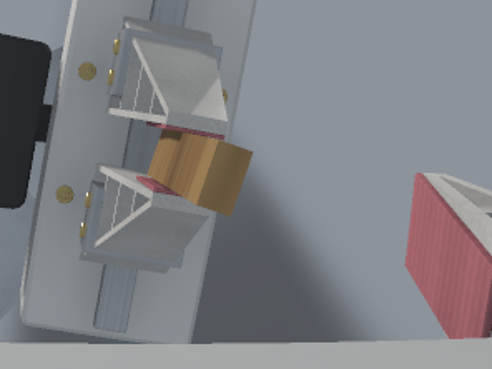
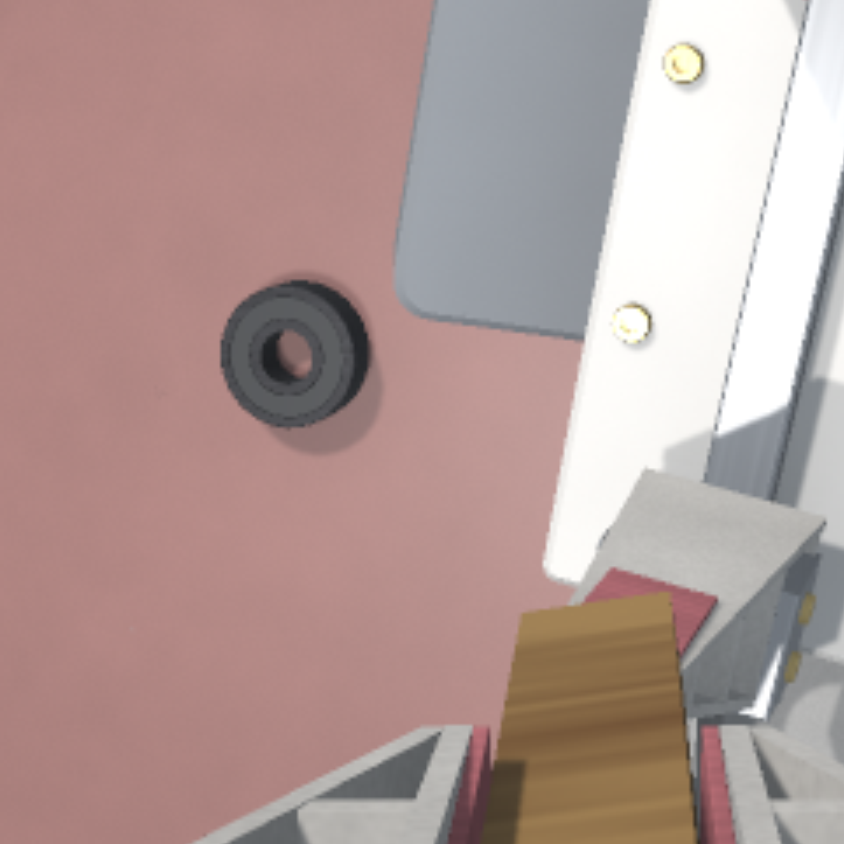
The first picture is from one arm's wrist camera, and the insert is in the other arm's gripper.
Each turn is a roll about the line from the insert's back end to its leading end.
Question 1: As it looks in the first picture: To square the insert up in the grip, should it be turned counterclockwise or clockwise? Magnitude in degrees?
8° counterclockwise
